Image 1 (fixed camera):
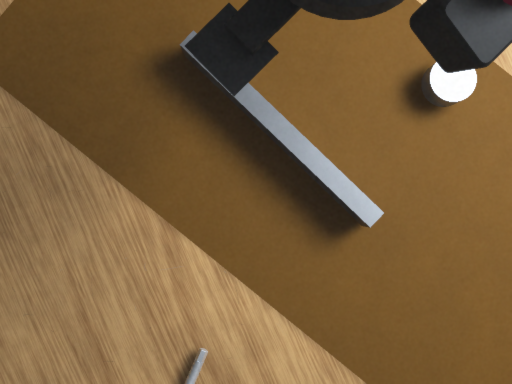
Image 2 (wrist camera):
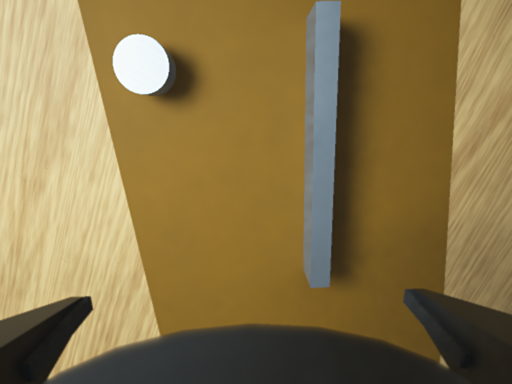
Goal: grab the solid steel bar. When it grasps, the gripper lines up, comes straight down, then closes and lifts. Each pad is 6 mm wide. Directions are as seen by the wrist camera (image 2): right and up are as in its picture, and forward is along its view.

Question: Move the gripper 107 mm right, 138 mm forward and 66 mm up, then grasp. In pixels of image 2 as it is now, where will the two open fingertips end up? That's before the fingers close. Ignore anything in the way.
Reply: (314, 158) and (443, 157)

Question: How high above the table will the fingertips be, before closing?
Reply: 5 mm

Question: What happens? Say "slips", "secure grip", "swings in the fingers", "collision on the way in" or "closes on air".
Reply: collision on the way in
